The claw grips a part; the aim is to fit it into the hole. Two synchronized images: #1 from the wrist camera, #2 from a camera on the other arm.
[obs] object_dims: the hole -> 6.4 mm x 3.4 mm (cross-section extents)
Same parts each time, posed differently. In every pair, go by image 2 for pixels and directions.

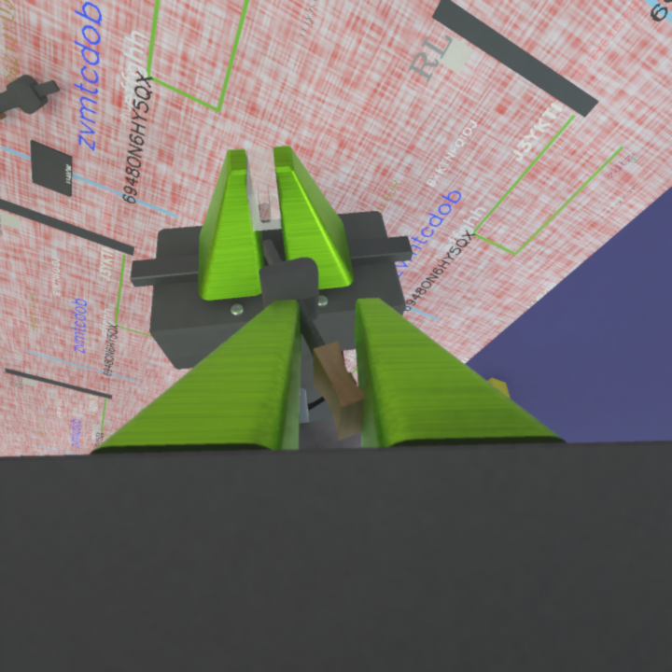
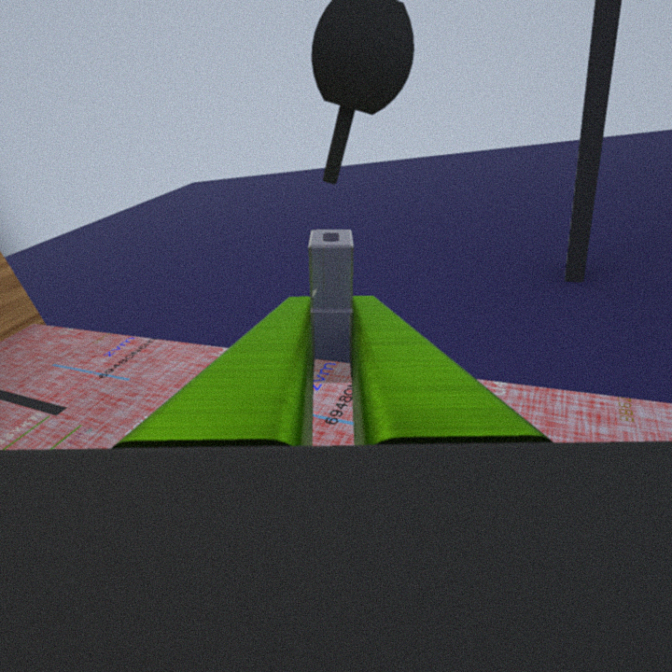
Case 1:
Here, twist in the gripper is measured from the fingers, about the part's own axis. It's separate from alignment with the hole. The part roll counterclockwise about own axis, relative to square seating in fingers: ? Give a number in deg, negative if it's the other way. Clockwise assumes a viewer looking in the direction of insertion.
-2

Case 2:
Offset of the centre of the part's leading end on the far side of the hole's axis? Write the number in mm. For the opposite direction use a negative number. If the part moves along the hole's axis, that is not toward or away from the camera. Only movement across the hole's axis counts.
-4

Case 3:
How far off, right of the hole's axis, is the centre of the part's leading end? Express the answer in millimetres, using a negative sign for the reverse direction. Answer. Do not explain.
0

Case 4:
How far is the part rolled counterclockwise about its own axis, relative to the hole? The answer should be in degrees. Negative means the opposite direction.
0
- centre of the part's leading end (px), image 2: x=329, y=179
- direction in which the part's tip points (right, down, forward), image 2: [-0.25, 0.79, 0.56]

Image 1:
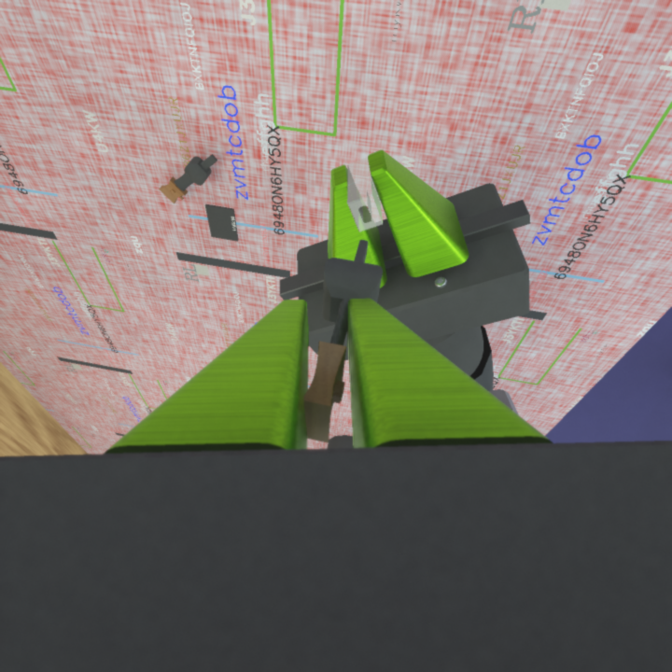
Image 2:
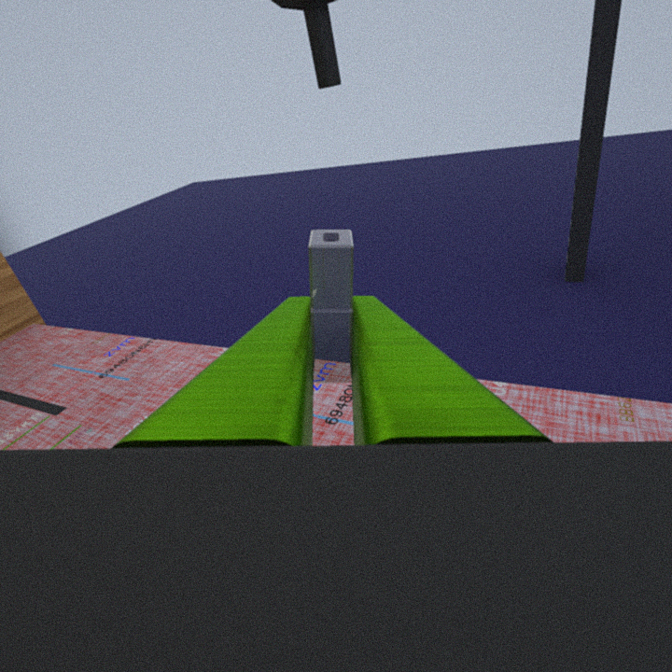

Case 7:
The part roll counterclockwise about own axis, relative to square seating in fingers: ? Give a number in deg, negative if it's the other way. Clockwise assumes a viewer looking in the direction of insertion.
-3

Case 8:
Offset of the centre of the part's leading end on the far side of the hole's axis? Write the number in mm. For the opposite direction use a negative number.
+4

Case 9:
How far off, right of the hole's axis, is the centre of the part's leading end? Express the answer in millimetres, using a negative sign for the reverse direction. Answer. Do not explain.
0

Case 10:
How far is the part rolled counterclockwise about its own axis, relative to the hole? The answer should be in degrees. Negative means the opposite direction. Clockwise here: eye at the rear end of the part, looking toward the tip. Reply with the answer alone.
-26
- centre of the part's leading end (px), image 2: x=330, y=86
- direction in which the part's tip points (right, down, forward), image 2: [0.20, 0.85, 0.49]

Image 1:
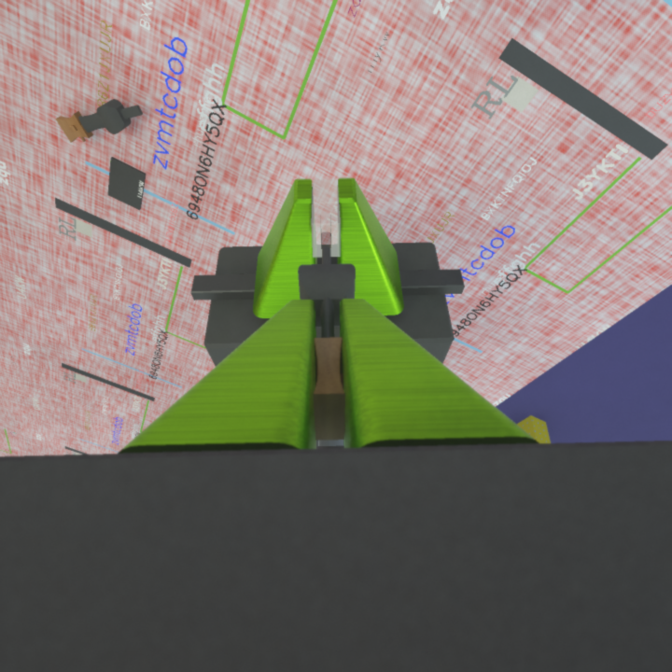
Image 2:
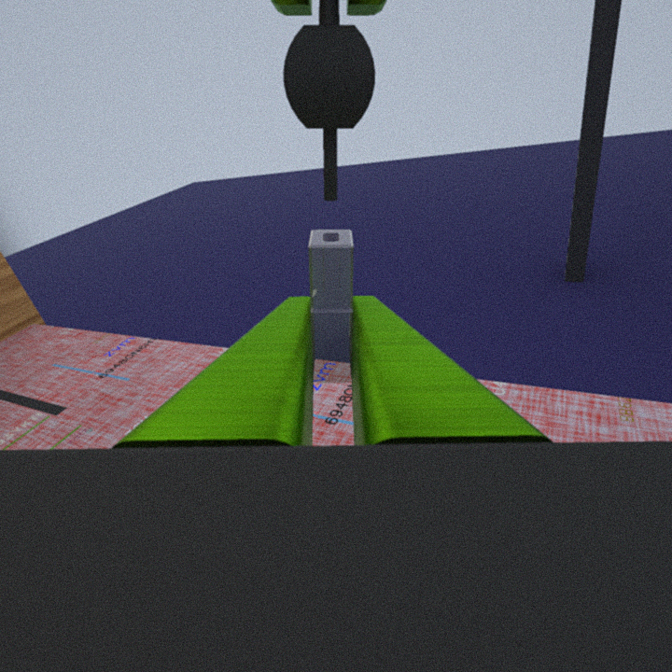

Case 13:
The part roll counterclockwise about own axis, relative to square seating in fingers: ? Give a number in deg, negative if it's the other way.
0

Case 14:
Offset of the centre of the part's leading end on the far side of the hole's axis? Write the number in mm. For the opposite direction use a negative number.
0

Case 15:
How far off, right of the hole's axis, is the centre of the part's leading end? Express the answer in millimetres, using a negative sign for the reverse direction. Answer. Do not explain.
0

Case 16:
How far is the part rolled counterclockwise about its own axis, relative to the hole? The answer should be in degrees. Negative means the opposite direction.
0
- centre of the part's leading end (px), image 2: x=330, y=198
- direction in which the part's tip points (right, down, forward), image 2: [0.00, 0.87, 0.49]

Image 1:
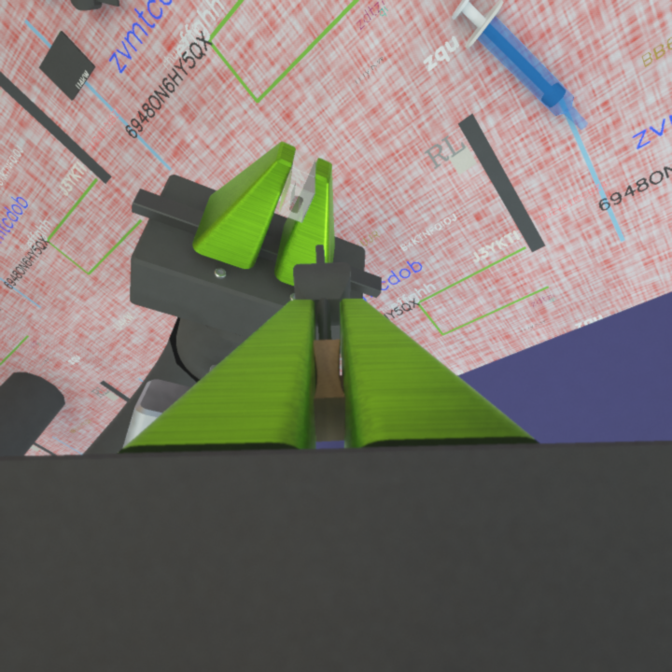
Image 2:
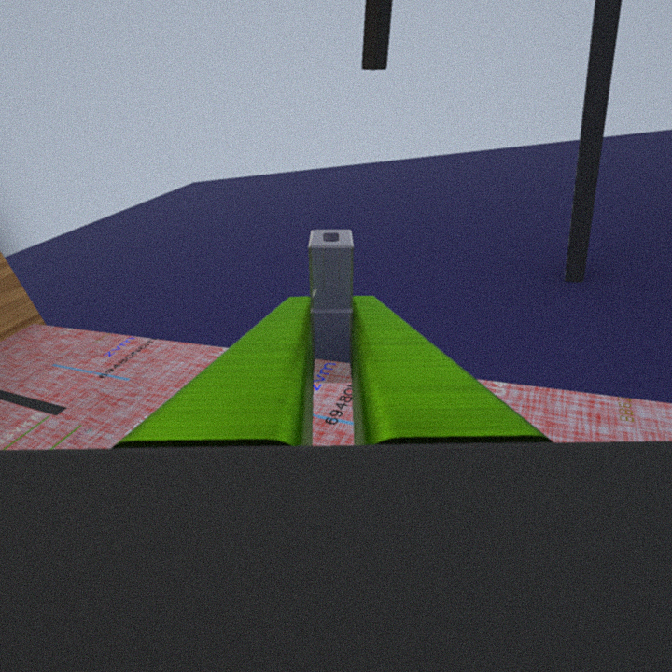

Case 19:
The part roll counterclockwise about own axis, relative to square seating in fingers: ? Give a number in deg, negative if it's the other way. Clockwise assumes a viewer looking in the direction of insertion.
0

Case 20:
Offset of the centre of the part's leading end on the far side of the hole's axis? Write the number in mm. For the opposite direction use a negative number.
+3

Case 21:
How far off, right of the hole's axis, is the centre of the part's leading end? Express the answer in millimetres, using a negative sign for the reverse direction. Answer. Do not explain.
+8

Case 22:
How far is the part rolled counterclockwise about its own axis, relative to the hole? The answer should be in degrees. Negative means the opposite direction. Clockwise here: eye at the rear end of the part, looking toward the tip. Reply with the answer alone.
+25
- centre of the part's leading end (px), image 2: x=373, y=69
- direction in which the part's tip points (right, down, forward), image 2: [-0.04, 0.86, 0.50]

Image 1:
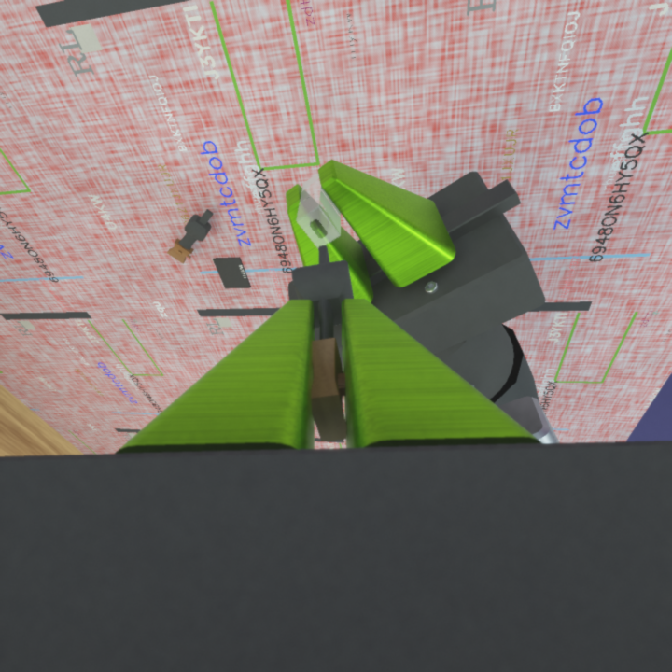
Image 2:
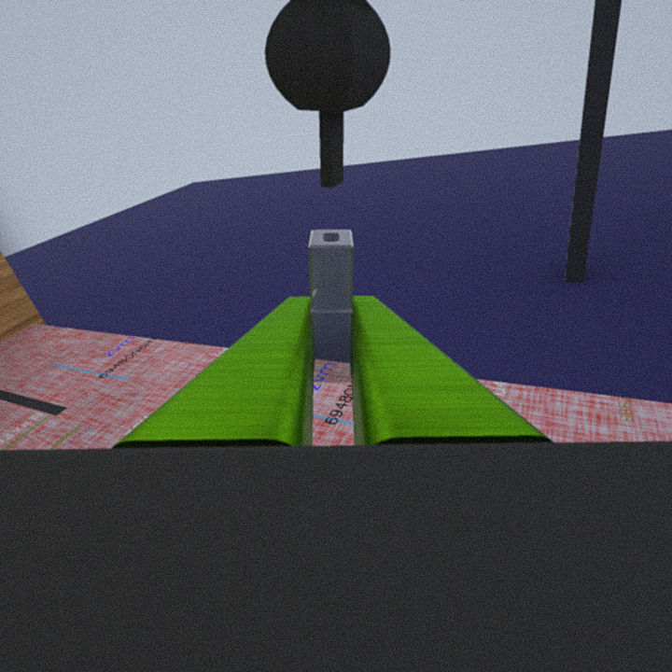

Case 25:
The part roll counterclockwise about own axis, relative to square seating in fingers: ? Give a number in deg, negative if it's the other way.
+9

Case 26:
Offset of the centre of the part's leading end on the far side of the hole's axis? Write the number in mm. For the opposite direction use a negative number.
-3

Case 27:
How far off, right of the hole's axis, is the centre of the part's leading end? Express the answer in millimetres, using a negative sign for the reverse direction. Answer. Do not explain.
0

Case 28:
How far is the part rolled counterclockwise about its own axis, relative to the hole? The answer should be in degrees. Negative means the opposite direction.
-25
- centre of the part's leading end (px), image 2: x=332, y=183
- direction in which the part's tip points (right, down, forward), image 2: [0.00, 0.82, 0.57]

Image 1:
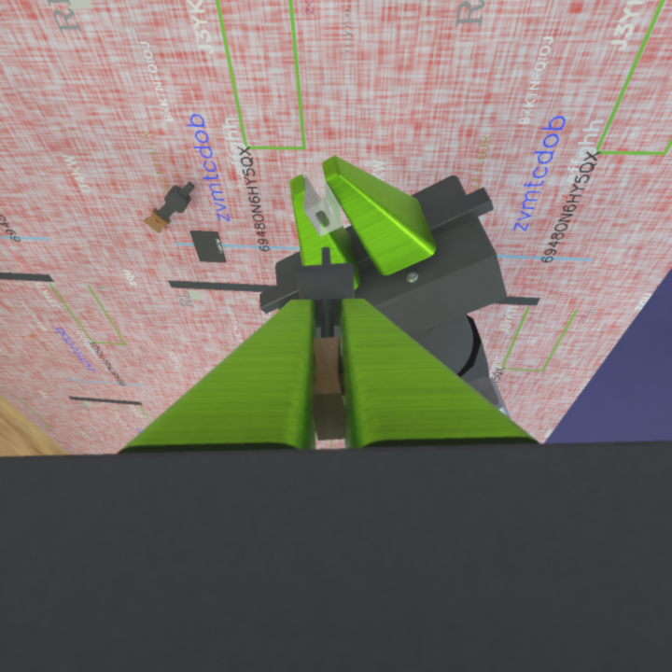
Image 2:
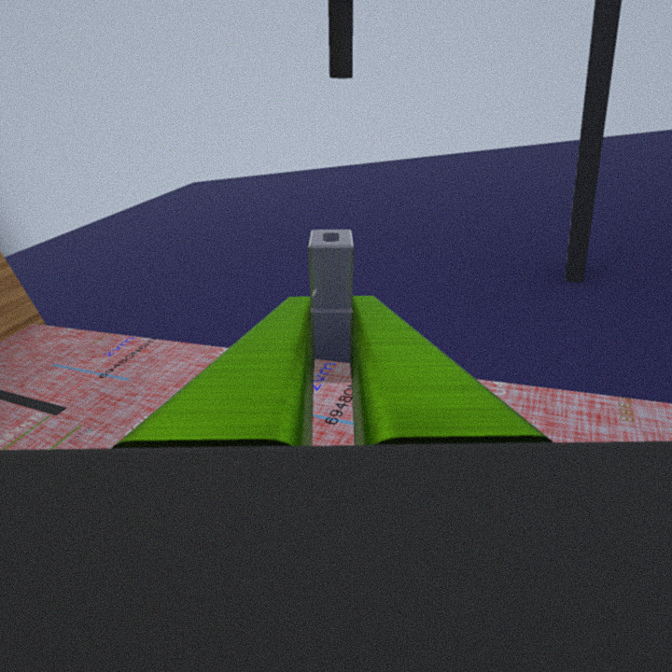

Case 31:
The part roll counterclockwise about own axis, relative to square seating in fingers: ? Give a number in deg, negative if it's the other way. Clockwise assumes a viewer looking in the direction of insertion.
+3

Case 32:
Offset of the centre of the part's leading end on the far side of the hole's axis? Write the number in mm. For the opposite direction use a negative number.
+2

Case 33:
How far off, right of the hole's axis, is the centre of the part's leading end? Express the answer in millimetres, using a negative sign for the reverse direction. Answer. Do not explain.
+2

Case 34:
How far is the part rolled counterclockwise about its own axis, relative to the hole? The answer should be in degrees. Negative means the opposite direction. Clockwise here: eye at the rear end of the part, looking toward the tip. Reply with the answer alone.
-24
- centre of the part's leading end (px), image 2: x=341, y=78
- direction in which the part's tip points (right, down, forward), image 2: [0.01, 0.87, 0.50]
